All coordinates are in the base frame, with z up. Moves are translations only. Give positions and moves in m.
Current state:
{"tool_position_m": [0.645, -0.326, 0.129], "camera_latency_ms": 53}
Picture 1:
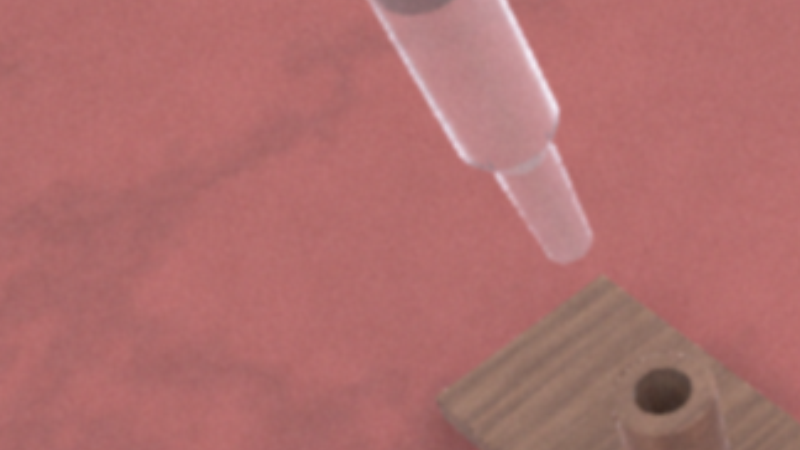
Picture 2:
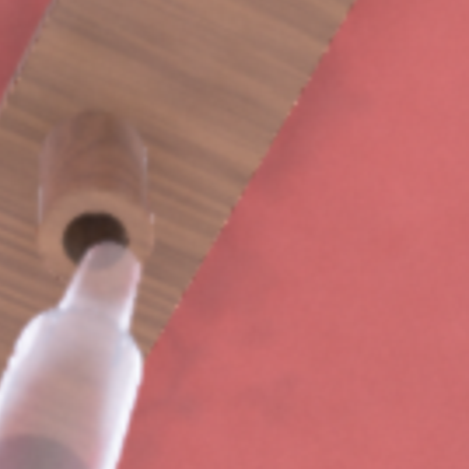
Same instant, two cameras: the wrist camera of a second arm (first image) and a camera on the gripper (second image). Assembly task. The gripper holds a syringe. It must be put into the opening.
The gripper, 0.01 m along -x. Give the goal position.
[0.635, -0.326, 0.129]

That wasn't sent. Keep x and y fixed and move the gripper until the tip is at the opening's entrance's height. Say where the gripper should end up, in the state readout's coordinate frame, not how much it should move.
[0.645, -0.326, 0.110]
